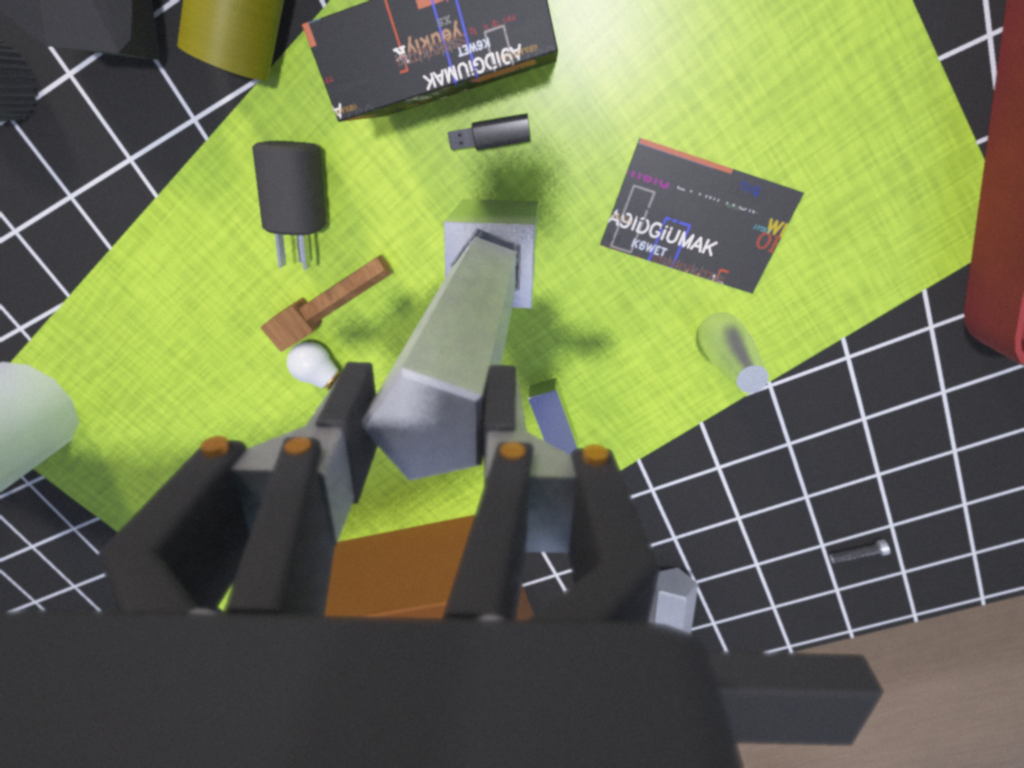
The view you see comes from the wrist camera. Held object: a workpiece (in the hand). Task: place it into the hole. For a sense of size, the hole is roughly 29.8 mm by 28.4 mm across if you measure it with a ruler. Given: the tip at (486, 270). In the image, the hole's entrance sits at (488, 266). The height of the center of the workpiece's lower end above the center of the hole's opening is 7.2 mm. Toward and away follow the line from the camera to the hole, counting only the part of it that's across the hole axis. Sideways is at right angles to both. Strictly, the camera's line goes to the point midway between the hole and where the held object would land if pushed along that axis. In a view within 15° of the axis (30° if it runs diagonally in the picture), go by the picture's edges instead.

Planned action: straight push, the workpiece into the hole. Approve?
Yes. It's lined up and straight, so push it straight in.
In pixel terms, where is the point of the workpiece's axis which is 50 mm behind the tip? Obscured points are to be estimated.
(471, 310)
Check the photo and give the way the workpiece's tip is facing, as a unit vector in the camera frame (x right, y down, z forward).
[0.06, -0.44, 0.89]
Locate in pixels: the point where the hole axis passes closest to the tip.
(487, 271)
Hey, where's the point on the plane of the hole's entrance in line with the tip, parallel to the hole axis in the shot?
(488, 266)
